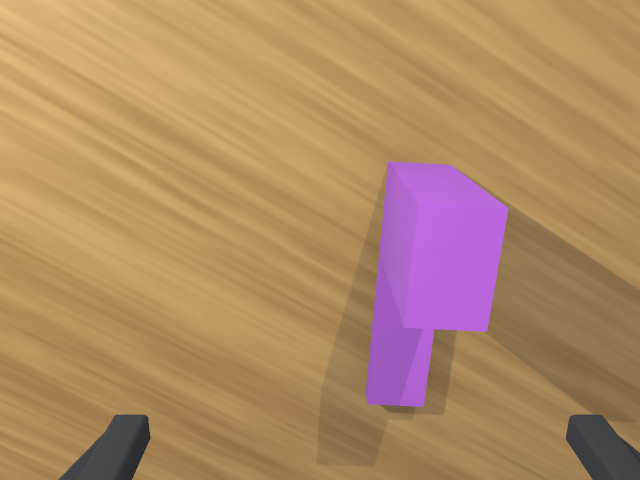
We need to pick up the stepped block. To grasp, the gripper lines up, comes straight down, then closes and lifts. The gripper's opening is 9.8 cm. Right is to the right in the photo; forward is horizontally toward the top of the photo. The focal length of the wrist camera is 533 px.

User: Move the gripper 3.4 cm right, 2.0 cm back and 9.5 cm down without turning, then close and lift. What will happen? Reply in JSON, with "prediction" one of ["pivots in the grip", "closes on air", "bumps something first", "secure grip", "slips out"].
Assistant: {"prediction": "closes on air"}

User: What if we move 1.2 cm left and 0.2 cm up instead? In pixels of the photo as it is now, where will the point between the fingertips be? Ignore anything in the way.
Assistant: (306, 433)

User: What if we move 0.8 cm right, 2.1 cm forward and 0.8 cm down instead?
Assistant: (391, 330)

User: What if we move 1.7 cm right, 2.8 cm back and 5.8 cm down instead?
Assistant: (392, 388)
